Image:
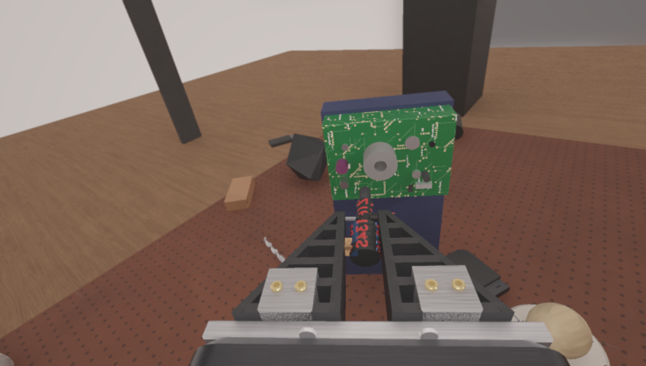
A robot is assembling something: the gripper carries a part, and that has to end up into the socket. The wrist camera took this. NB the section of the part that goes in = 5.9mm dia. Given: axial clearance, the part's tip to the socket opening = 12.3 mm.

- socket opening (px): (380, 166)
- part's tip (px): (364, 189)
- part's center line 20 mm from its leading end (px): (364, 217)
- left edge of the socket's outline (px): (374, 166)
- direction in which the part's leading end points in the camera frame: [0.09, -0.64, 0.76]
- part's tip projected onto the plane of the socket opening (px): (364, 177)

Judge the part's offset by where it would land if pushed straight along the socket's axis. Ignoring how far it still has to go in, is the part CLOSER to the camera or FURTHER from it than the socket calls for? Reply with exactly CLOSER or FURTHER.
FURTHER

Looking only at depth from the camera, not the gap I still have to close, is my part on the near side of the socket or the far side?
It's on the far side.

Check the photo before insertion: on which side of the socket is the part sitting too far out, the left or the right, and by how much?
The left, 9.1 mm

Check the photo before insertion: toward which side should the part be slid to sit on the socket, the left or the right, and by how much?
The right, 9.1 mm

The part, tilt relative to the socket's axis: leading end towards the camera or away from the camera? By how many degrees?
7° towards

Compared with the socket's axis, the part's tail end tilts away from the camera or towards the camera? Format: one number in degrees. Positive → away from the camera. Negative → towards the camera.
7
